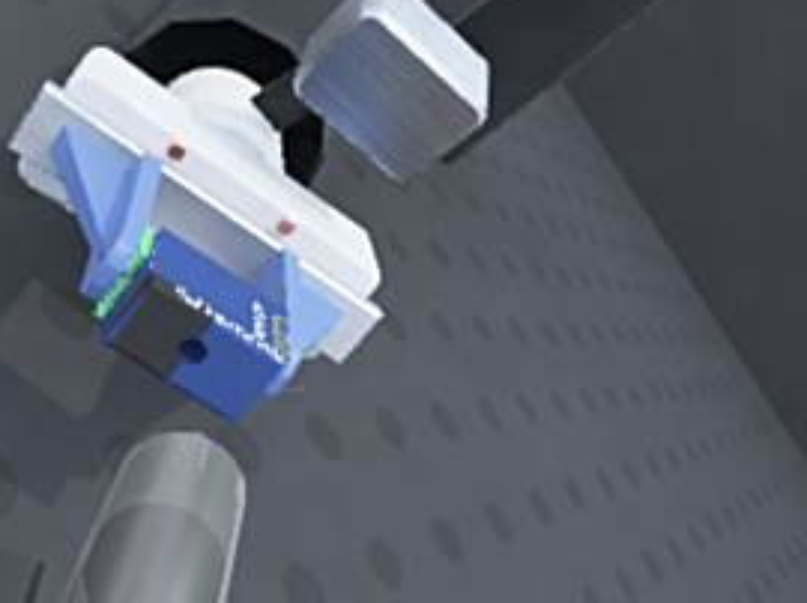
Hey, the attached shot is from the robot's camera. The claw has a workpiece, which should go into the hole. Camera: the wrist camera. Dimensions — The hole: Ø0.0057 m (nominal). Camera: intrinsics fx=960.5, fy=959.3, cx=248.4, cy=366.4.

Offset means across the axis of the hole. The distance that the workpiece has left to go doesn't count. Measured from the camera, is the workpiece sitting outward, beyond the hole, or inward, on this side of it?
Outward
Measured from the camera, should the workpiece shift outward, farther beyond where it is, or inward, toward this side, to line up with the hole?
Inward
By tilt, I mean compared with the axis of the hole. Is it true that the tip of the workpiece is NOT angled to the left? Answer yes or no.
yes
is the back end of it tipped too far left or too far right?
left
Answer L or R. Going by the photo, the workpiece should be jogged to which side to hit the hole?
L
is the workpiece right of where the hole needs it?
yes
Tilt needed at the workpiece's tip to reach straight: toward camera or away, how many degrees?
Toward, 4°
